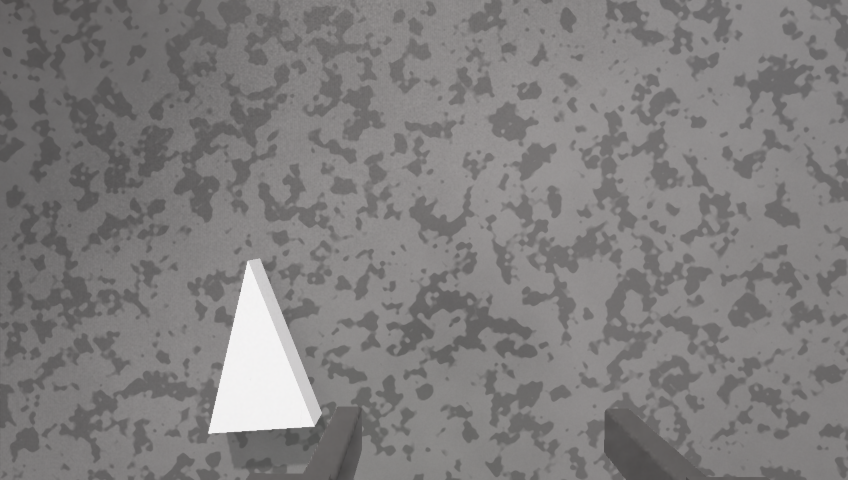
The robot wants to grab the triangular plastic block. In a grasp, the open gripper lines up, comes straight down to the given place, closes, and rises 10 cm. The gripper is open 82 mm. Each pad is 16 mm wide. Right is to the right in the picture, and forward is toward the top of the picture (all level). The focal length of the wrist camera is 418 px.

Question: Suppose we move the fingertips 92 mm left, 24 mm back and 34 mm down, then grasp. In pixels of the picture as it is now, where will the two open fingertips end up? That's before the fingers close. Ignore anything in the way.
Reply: [159, 445] and [351, 447]

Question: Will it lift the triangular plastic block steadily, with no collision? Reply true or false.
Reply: false
